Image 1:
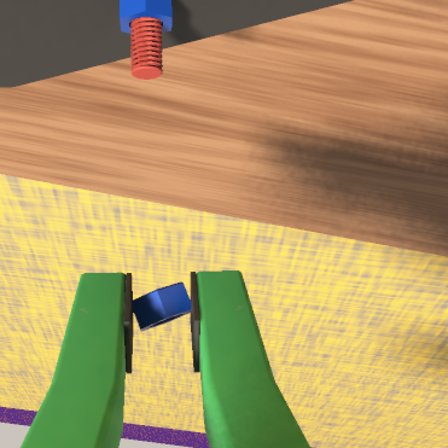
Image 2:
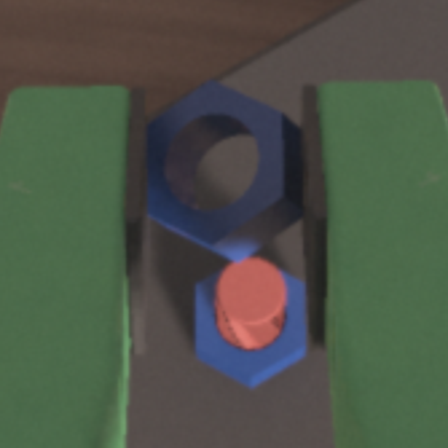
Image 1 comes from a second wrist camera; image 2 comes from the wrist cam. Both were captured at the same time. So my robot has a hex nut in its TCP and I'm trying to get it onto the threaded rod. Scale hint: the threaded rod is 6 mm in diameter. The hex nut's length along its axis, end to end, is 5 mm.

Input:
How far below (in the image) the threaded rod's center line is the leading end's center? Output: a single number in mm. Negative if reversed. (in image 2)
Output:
2.2

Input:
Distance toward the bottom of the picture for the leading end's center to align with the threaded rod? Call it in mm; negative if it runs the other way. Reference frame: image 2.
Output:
-2.2
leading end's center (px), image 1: [156, 292]
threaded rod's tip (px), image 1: [146, 73]
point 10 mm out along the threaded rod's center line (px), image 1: [147, 125]
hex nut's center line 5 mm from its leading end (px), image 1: [166, 319]
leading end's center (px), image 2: [238, 182]
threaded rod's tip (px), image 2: [250, 289]
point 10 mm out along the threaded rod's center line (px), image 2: [251, 261]
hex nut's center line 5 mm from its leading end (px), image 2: [211, 162]
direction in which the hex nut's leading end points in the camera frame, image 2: [0.35, 0.33, 0.88]
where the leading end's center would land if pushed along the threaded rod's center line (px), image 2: [238, 316]
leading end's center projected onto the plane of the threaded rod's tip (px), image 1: [152, 69]

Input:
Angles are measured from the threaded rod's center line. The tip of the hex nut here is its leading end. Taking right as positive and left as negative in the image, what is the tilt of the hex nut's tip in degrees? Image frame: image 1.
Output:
-20°

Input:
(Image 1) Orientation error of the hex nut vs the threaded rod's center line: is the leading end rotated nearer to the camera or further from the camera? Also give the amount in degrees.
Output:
0 degrees
